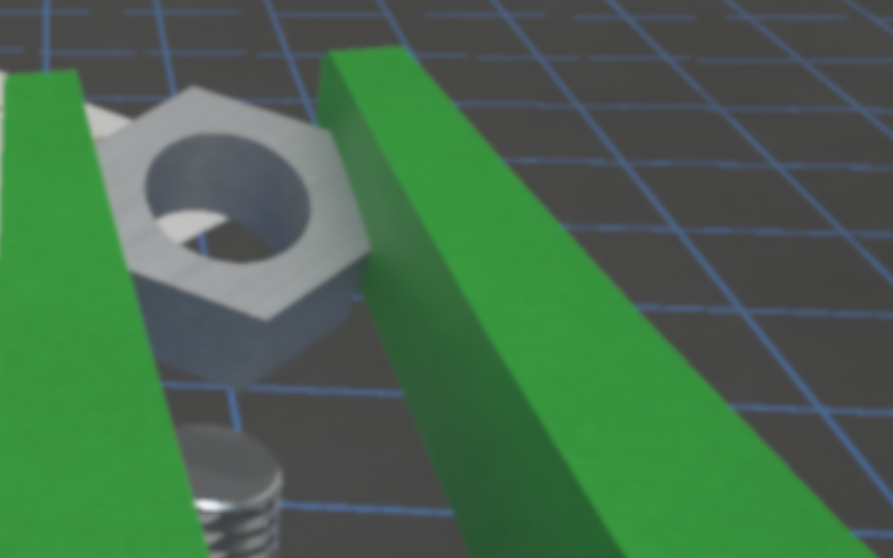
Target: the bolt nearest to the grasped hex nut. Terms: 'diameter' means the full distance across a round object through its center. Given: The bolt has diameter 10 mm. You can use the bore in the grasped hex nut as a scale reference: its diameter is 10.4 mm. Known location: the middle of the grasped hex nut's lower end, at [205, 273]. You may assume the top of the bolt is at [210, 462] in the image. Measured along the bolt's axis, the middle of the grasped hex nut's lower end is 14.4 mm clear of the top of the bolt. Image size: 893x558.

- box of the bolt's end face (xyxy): [140, 421, 281, 505]
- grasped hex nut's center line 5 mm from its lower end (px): [218, 228]
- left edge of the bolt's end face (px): [140, 454]
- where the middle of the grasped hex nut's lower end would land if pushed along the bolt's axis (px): [196, 454]

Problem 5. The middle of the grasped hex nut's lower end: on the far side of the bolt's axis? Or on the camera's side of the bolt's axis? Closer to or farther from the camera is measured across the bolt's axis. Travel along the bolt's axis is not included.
far side

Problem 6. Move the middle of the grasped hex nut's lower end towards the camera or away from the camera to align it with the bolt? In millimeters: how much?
1 mm towards

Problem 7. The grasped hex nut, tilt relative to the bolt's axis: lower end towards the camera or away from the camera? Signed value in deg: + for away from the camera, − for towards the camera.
+25

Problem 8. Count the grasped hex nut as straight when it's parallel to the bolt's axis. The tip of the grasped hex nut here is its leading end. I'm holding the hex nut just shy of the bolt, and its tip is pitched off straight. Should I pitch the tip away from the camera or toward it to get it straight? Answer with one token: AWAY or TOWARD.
TOWARD
